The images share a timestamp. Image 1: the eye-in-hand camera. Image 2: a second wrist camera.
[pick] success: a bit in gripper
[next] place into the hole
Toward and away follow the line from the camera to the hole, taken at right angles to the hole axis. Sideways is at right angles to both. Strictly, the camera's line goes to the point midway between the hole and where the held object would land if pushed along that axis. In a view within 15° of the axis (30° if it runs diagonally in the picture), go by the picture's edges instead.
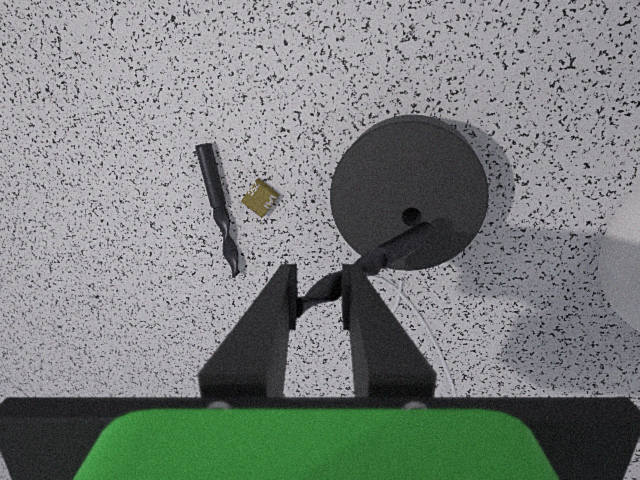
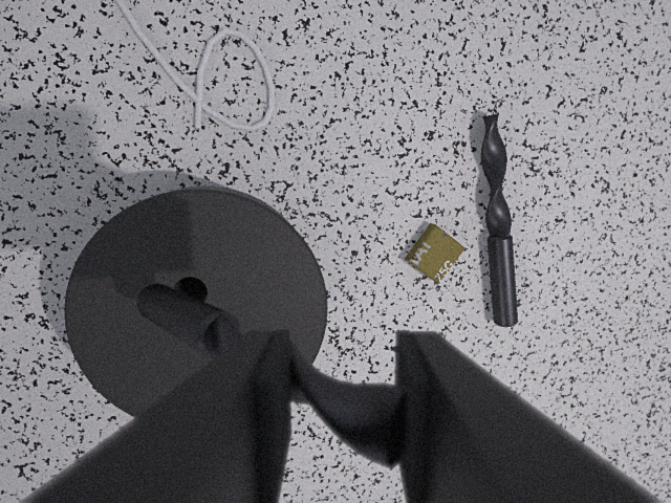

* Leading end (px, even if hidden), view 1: (426, 230)
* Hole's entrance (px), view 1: (411, 217)
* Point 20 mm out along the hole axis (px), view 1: (410, 232)
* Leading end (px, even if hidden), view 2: (154, 300)
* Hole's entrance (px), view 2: (190, 293)
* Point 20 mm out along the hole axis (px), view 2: (180, 316)
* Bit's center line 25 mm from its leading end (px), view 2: (197, 323)
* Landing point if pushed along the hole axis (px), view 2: (163, 288)
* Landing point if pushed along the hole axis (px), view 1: (426, 221)

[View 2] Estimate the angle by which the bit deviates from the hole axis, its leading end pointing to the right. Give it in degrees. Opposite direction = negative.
-24.1

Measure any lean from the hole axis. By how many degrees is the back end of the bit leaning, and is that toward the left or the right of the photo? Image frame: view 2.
24.1°, toward the right.

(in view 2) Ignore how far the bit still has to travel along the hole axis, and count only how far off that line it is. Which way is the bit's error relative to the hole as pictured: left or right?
Left

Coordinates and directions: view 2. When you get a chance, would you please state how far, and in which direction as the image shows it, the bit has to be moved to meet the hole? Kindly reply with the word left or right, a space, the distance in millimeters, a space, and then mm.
right 6.9 mm

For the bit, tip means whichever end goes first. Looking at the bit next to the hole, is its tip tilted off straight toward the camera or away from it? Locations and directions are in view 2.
Its tip is tilted off away from the camera.

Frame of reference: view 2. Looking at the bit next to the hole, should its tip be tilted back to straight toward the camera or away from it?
Its tip should be tilted back toward the camera.

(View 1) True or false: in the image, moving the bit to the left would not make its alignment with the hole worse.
True

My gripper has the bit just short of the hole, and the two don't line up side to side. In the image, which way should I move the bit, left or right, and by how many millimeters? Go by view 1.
Left, 6.9 mm
